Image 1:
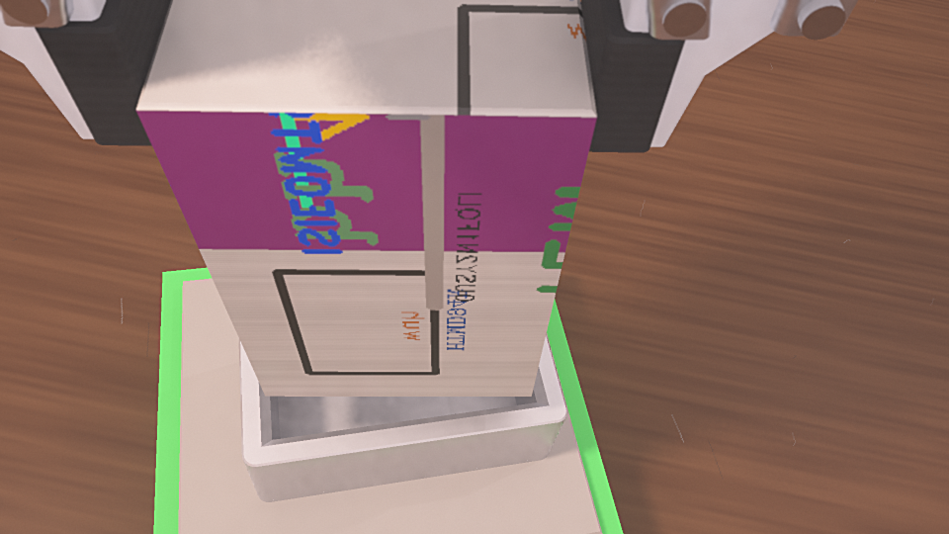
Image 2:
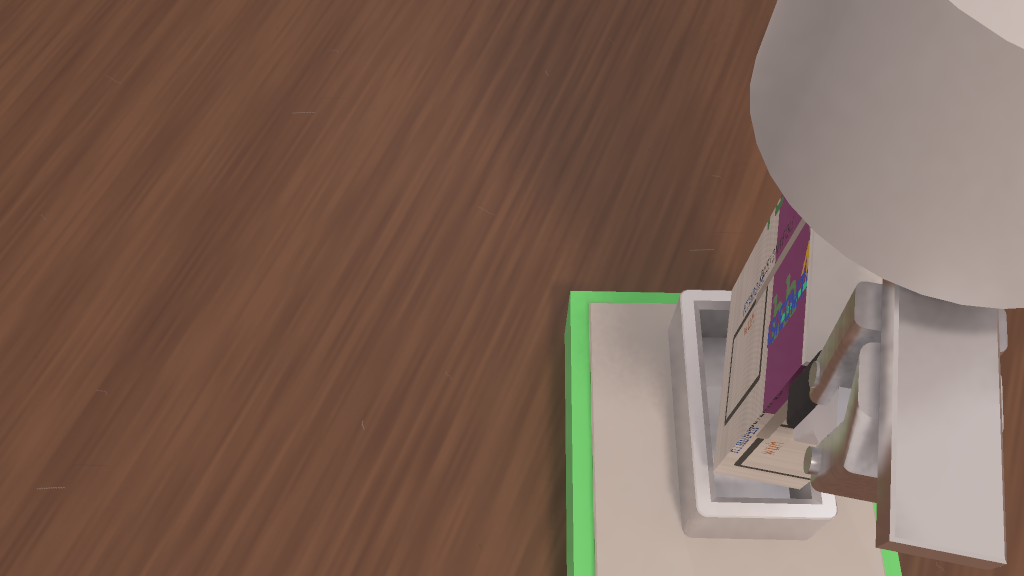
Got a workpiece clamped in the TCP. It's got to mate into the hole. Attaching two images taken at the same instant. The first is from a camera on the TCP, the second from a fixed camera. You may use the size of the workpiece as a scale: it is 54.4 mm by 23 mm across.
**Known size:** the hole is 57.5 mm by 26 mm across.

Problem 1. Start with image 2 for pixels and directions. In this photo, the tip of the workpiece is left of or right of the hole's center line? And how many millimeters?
right, 1 mm
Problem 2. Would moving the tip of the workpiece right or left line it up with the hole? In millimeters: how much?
left, 1 mm
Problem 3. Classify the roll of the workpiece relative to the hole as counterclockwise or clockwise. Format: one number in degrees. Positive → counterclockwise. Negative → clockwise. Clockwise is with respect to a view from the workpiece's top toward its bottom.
-10
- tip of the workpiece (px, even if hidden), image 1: [401, 348]
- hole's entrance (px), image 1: [400, 362]
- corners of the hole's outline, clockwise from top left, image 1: [265, 327], [512, 299], [538, 398], [270, 436]
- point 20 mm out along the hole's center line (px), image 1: [402, 316]
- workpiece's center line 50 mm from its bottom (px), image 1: [388, 201]
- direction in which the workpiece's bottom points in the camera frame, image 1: [-0.04, 0.56, 0.83]
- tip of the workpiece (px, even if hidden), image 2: [763, 385]
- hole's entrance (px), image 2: [754, 396]
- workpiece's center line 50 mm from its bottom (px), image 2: [819, 312]
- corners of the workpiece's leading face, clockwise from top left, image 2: [733, 293], [808, 307], [796, 487], [714, 471]
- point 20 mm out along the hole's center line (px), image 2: [772, 367]
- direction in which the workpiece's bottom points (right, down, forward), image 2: [-0.01, 0.43, 0.90]
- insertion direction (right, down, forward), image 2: [-0.01, 0.48, 0.88]
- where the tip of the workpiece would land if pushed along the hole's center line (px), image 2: [756, 396]
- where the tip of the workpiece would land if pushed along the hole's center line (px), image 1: [400, 365]
